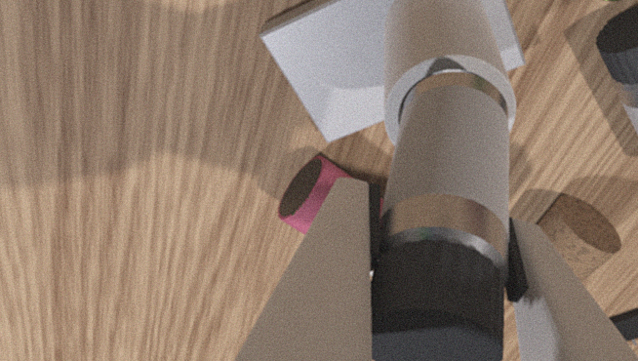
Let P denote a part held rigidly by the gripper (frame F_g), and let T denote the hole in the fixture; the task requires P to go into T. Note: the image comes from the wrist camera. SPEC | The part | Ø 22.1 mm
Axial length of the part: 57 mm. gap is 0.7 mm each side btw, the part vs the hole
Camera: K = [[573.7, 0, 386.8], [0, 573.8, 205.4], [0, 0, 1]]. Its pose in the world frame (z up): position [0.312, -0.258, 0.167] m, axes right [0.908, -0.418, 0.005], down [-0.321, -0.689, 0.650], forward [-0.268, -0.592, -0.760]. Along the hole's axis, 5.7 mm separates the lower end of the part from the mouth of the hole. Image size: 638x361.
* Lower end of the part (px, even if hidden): (455, 110)
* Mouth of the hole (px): (449, 116)
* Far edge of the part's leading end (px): (461, 143)
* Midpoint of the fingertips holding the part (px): (438, 207)
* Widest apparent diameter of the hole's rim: 105 px
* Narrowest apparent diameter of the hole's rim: 88 px
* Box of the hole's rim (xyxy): [398, 69, 501, 159]
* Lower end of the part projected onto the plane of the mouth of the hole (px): (453, 97)

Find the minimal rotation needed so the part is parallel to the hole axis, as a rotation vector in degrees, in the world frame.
[-2, 11, 0]

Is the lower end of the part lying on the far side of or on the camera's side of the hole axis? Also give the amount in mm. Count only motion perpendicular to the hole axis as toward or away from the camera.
Camera's side, 4.8 mm

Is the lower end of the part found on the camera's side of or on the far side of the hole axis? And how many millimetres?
Camera's side, 4.8 mm

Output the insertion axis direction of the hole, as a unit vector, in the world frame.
[0.00, 0.00, -1.00]

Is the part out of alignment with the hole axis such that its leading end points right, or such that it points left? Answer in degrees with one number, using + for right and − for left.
10

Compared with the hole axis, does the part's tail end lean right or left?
Left

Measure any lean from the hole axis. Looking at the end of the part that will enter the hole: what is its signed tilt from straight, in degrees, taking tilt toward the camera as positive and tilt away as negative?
4°

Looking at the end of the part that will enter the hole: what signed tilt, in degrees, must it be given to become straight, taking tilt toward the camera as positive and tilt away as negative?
-4°

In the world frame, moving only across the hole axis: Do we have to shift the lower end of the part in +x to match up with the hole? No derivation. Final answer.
No

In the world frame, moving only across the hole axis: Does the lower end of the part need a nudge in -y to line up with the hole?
Yes

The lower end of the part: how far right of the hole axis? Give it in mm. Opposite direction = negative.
1.5

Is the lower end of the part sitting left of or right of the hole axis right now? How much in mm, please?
Right, 1.5 mm
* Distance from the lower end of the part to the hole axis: 5.0 mm
